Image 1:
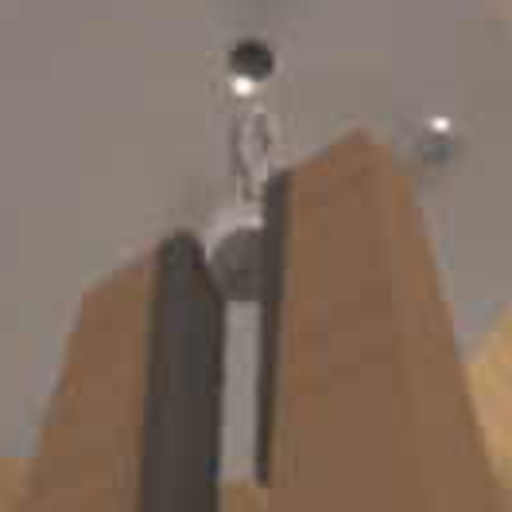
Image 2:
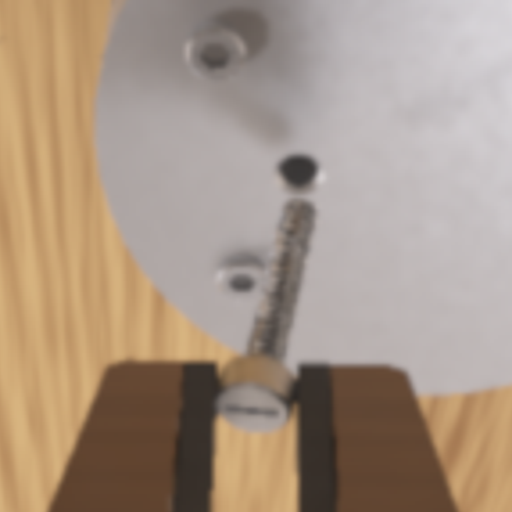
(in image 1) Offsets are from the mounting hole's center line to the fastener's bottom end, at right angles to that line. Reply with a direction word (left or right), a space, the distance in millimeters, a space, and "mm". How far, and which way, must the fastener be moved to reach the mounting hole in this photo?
left 1 mm
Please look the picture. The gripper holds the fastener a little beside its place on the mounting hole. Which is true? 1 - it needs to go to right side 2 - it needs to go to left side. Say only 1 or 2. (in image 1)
2
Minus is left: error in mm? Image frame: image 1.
1 mm
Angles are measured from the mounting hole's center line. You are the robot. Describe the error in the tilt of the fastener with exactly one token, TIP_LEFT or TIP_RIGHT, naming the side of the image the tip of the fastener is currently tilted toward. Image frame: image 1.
TIP_LEFT
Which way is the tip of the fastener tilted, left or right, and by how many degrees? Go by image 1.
Left, 3 degrees
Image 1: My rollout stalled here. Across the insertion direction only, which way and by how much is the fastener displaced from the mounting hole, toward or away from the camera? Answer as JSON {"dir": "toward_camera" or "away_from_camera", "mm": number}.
{"dir": "away_from_camera", "mm": 1}
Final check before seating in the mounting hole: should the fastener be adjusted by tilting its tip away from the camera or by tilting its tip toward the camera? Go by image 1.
It should be adjusted by tilting its tip 11° toward the camera.
